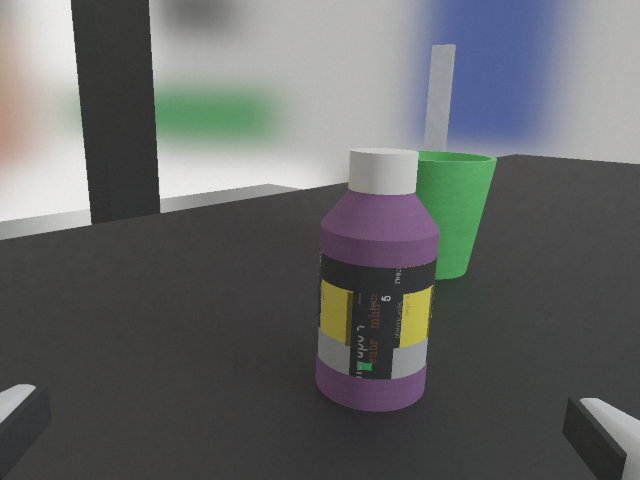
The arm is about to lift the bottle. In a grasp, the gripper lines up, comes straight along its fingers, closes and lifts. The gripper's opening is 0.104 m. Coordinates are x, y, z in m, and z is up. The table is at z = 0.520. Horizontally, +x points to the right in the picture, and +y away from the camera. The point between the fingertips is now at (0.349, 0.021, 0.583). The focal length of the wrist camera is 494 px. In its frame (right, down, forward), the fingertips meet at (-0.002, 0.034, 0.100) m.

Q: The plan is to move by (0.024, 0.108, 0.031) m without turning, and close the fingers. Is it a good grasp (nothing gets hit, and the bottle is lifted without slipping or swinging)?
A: No

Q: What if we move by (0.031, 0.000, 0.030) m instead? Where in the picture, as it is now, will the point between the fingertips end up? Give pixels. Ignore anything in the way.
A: (477, 271)

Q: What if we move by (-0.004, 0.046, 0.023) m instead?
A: (300, 237)

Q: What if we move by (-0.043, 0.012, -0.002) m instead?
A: (120, 380)

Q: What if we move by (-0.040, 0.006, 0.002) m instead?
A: (120, 379)

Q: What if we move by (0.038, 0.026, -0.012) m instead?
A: (457, 392)

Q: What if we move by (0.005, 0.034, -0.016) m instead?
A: (328, 388)
